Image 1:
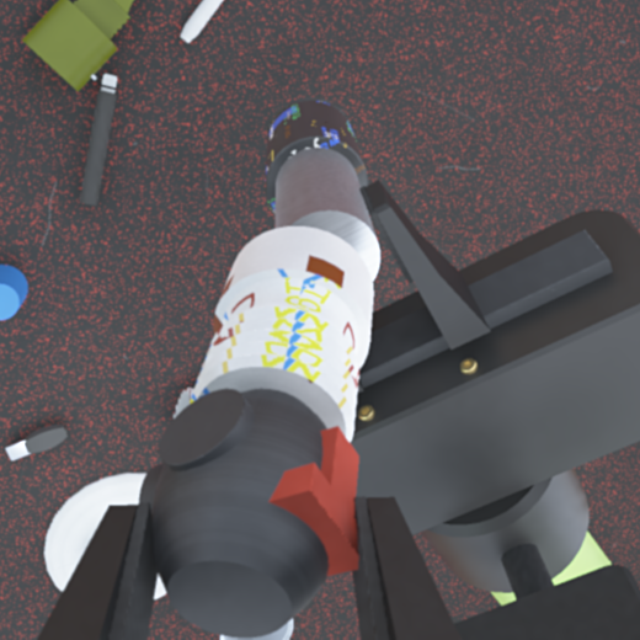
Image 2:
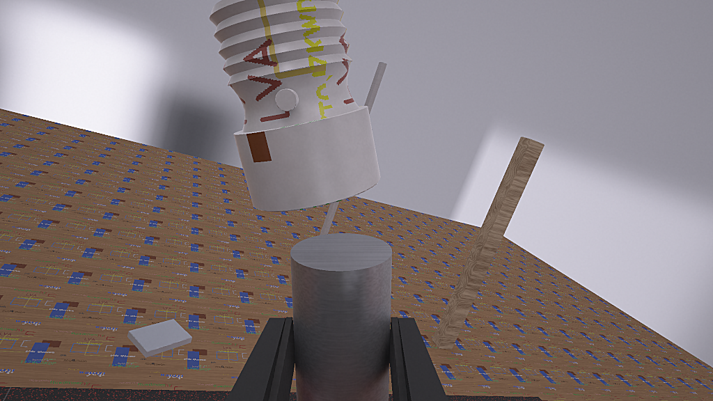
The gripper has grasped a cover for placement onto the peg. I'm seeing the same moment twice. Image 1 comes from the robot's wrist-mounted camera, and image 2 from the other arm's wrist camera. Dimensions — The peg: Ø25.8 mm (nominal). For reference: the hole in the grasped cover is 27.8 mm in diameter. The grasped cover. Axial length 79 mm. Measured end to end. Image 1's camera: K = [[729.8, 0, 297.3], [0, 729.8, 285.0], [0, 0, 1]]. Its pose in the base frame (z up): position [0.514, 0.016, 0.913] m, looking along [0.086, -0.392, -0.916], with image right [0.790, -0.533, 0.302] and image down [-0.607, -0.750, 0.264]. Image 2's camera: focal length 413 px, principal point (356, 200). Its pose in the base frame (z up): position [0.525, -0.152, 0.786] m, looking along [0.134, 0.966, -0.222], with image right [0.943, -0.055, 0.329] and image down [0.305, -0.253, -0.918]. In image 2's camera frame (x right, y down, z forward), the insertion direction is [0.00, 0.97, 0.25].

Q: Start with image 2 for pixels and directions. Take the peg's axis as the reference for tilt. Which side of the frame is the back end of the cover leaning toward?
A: Left
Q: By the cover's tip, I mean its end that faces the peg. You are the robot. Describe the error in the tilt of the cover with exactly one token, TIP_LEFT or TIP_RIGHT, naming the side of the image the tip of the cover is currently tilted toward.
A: TIP_RIGHT
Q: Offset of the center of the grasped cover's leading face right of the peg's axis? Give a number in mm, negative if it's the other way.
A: -5.9
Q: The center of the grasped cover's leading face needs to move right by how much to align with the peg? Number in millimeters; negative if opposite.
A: 5.9
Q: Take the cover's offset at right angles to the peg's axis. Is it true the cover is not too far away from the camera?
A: No
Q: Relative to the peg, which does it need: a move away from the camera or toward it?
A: toward
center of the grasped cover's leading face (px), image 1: (301, 288)
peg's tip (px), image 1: (327, 259)
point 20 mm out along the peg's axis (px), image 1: (333, 297)
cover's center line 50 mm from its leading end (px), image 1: (264, 449)
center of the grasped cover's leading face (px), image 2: (317, 189)
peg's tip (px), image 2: (341, 249)
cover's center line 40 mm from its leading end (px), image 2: (279, 21)
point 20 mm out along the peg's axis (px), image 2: (340, 172)
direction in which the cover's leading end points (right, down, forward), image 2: [0.19, 0.94, 0.27]
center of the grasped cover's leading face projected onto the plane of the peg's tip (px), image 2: (318, 245)
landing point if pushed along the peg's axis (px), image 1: (299, 261)
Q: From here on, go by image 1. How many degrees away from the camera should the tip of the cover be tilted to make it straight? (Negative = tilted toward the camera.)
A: 5°
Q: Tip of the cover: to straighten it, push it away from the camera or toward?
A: Away
